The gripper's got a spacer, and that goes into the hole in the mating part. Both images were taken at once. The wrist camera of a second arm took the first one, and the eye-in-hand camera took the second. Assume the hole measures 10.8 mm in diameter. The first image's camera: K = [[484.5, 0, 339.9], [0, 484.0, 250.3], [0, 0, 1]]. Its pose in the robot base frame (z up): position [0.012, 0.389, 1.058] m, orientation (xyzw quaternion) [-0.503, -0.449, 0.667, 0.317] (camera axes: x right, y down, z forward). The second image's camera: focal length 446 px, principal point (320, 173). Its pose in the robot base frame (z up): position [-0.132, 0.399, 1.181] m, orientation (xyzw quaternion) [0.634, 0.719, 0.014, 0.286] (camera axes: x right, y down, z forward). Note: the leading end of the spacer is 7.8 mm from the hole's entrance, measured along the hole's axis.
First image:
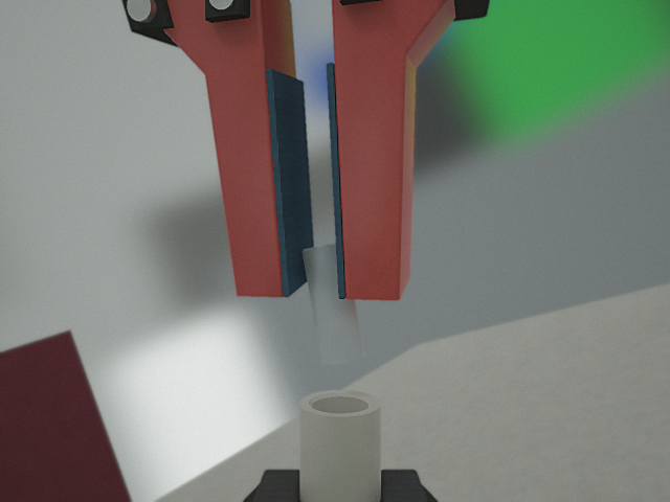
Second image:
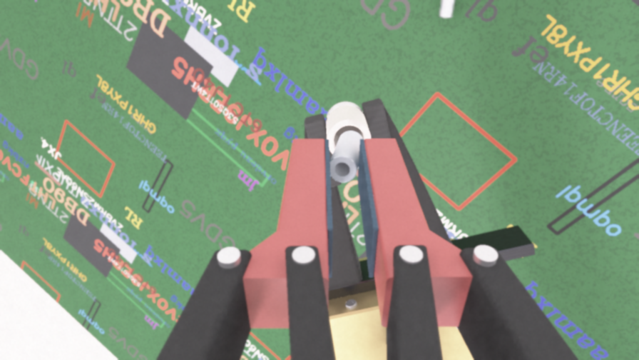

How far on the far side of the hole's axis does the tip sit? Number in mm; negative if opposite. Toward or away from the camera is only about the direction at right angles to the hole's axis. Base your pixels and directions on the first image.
2.0
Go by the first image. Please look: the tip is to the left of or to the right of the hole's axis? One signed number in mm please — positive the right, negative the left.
0.6
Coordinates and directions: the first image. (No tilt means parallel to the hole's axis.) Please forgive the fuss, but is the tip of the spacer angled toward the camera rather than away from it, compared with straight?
Yes
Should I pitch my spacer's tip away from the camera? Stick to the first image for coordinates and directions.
Yes.
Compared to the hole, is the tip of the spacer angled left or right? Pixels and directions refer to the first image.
Right.
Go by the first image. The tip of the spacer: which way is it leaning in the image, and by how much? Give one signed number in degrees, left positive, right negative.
-10°
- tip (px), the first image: (343, 359)
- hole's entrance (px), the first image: (340, 402)
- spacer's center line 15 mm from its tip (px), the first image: (329, 283)
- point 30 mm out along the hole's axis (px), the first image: (340, 245)
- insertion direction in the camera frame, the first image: [0.00, 1.00, 0.02]
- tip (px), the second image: (351, 142)
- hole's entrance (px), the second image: (349, 140)
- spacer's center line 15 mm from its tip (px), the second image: (345, 159)
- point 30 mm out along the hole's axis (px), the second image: (356, 176)
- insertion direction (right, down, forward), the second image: [-0.01, -0.42, 0.91]
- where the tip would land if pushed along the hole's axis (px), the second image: (349, 135)
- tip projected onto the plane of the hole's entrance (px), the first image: (343, 398)
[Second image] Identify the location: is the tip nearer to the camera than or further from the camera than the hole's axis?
nearer
